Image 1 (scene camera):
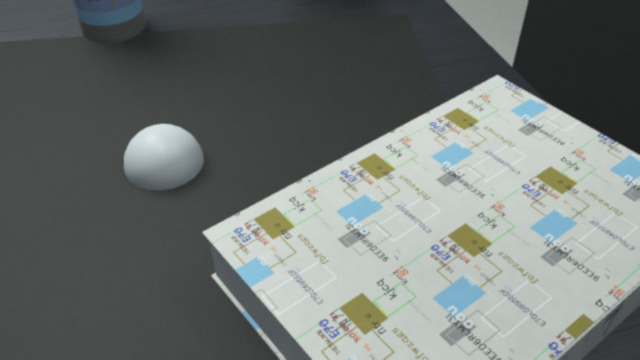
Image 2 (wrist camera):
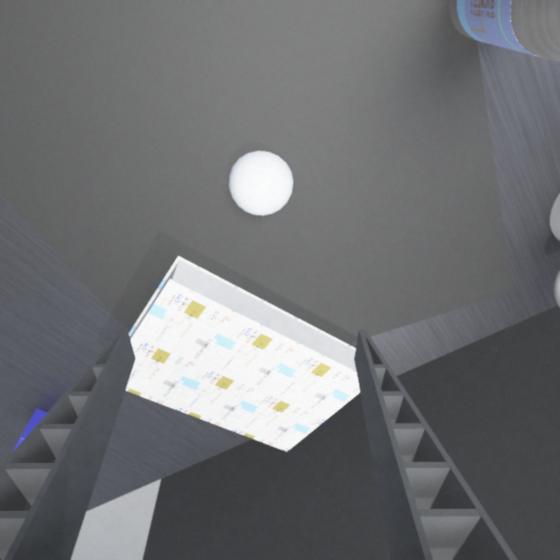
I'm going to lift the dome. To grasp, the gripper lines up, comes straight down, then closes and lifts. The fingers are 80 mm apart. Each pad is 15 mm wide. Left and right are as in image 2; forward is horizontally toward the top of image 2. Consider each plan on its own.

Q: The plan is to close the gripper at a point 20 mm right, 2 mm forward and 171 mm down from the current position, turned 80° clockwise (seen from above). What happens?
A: It slips out as the fingers close.

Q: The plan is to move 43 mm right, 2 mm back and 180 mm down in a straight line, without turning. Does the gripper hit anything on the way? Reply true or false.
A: true
